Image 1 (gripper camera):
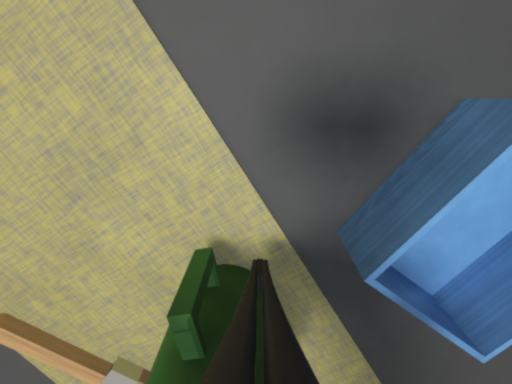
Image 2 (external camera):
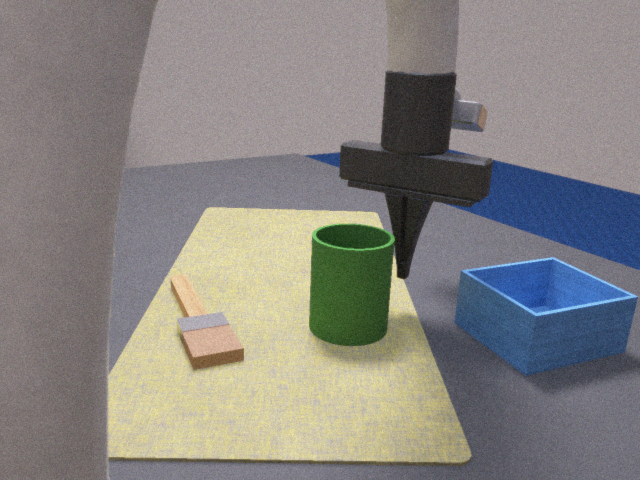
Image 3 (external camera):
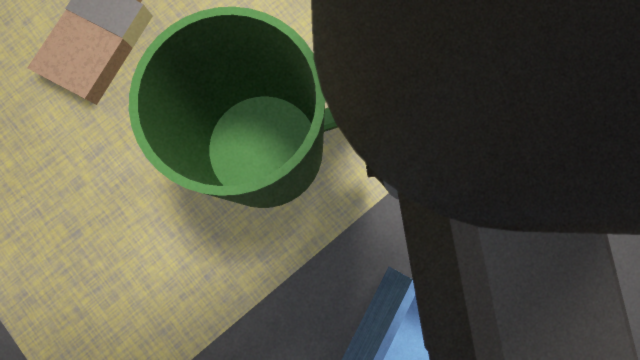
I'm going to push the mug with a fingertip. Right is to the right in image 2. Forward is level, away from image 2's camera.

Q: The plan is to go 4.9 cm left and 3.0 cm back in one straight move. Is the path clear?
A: No.
